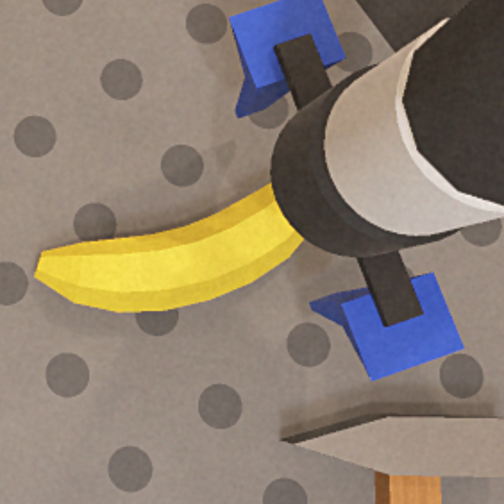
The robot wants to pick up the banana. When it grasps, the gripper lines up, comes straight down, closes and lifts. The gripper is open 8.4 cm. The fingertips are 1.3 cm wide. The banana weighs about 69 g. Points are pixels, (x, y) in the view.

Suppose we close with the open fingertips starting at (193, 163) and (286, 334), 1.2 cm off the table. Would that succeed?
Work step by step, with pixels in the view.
Way in: clear.
The fingers overlap it by 1.7 cm from their tips.
Width at the pads: 3.2 cm
Once gripped, the pads press on it head-on.
Weight: about 69 g
Center of mass: (192, 253), 1.9 cm horizontally from the middle of where it's gripped
The pads can hold that.
Answer: Yes
